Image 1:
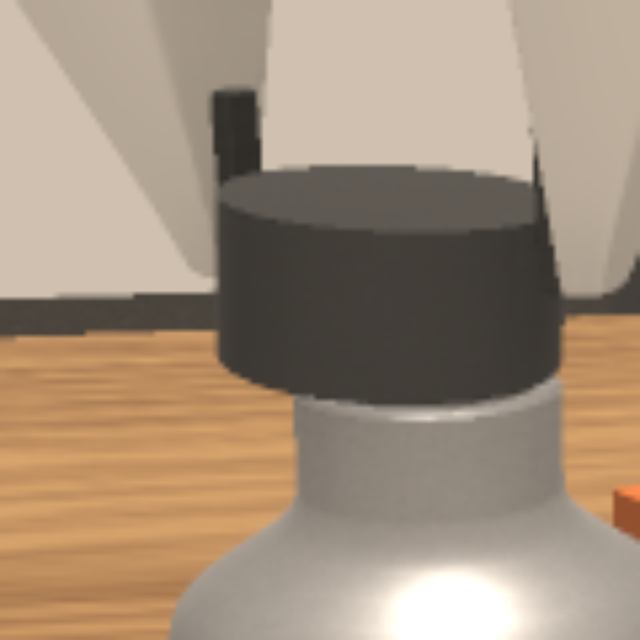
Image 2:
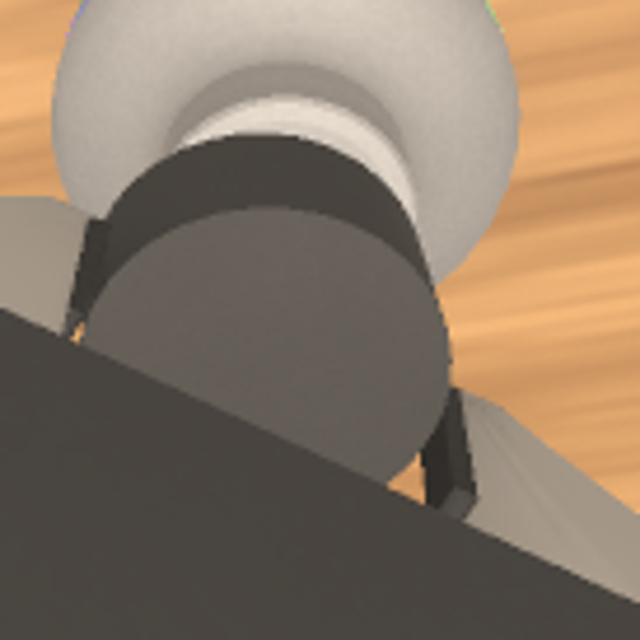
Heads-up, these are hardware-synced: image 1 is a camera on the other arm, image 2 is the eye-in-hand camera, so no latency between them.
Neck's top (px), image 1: (428, 382)
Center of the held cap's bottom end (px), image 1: (391, 358)
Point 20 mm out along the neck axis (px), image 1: (420, 157)
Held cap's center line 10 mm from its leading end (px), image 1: (392, 245)
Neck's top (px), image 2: (284, 223)
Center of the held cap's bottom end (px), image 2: (255, 284)
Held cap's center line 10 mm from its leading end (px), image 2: (261, 345)
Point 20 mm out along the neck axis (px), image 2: (287, 337)
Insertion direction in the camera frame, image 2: [0.07, -0.36, 0.93]
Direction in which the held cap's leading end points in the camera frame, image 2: [0.02, -0.39, 0.92]
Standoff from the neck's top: 3.1 mm
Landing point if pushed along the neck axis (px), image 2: (255, 267)
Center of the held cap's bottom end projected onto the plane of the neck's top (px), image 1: (392, 393)

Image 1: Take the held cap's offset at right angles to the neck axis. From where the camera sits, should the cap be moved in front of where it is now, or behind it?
behind

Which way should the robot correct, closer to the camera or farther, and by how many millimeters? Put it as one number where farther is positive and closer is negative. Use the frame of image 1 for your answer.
+4.0 mm

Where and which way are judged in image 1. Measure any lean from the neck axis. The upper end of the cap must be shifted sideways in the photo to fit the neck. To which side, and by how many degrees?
Left, 3°

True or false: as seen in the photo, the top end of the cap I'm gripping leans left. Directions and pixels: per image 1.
False
